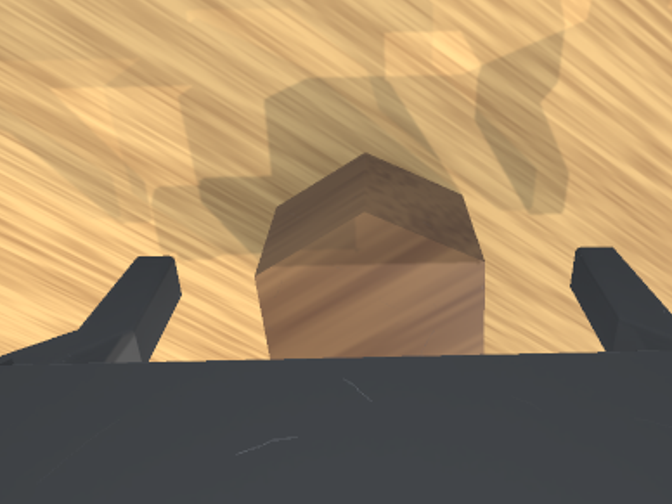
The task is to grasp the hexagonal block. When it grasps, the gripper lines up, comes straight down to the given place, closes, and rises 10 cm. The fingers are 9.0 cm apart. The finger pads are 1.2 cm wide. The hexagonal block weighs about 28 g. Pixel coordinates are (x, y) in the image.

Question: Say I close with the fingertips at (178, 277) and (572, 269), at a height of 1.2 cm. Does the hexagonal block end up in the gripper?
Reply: Yes
